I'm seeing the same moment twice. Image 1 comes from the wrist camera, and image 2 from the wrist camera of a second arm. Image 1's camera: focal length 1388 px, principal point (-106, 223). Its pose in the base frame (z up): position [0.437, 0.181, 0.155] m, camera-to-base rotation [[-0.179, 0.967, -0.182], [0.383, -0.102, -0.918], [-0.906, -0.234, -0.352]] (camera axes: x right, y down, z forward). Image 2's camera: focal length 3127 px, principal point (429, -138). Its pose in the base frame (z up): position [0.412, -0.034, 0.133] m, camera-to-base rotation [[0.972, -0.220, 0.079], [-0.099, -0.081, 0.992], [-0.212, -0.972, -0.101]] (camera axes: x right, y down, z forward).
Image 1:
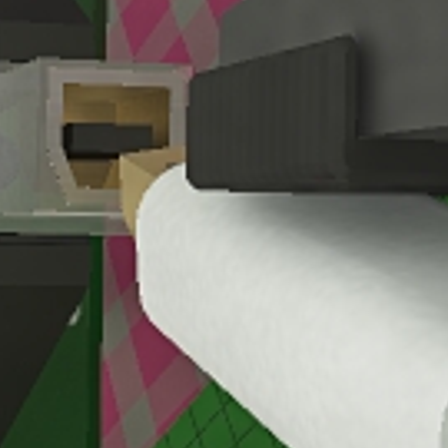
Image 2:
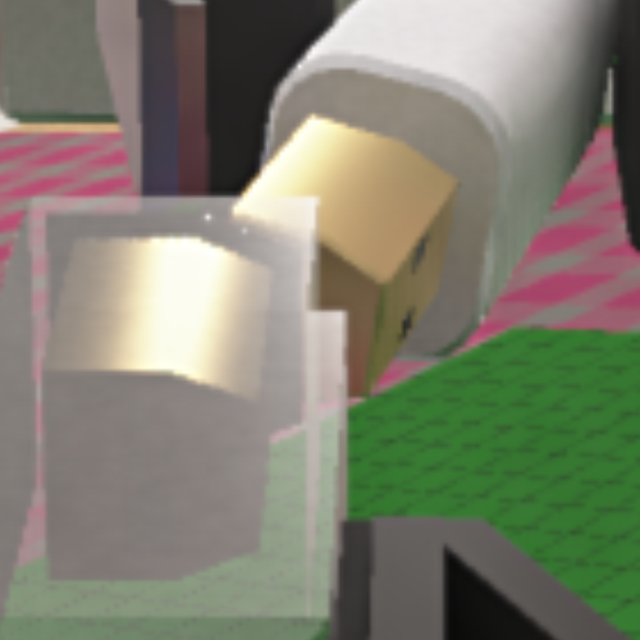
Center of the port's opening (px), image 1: (115, 137)
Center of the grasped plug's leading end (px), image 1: (173, 195)
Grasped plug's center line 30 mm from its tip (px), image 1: (390, 335)
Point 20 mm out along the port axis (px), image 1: (227, 114)
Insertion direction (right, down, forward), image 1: [-0.19, 0.01, 0.98]
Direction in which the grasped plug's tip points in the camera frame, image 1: [-0.18, -0.26, 0.95]
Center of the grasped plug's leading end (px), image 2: (296, 318)
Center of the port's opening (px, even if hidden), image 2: (176, 337)
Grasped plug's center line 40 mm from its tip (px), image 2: (518, 21)
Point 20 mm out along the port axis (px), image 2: (208, 154)
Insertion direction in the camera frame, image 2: [0.00, 0.28, -0.96]
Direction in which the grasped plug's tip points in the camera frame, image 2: [-0.26, 0.27, -0.93]
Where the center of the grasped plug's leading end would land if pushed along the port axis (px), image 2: (290, 385)
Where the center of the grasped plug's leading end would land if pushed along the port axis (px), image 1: (141, 198)

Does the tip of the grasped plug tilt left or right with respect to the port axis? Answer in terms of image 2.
Left

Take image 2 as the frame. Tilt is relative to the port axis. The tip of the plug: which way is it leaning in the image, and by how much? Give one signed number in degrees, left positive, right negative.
15°

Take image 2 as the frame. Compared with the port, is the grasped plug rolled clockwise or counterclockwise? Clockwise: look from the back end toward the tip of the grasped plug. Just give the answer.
Counterclockwise

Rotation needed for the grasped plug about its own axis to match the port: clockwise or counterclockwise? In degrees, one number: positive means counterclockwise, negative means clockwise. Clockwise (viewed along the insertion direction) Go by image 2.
-10

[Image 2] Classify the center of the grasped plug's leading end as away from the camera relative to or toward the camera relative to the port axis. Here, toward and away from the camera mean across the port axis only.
Away

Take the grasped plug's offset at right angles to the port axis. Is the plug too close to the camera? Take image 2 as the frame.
No.

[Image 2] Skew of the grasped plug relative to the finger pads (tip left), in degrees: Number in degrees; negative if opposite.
15

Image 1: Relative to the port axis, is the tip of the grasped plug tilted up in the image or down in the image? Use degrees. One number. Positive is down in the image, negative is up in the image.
-15
